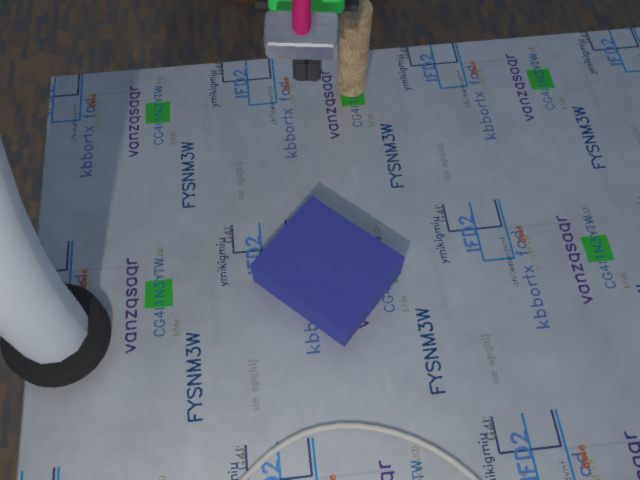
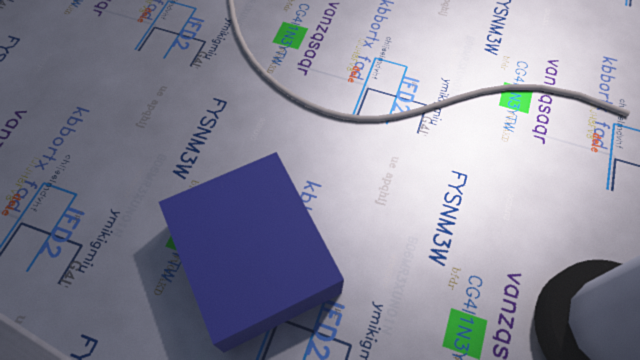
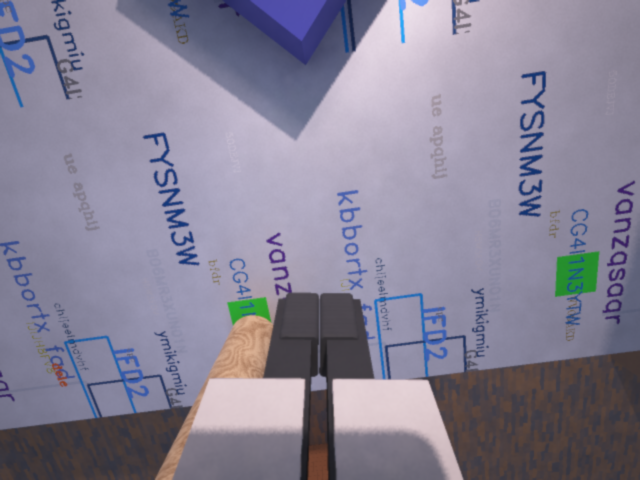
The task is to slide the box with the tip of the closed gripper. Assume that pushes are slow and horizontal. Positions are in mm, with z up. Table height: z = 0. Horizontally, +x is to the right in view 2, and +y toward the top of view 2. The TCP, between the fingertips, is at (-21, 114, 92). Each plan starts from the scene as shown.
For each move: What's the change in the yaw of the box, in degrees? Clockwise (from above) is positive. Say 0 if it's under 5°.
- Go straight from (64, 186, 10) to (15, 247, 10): 33
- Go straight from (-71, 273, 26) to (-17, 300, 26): 15
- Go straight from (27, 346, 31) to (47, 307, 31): 17
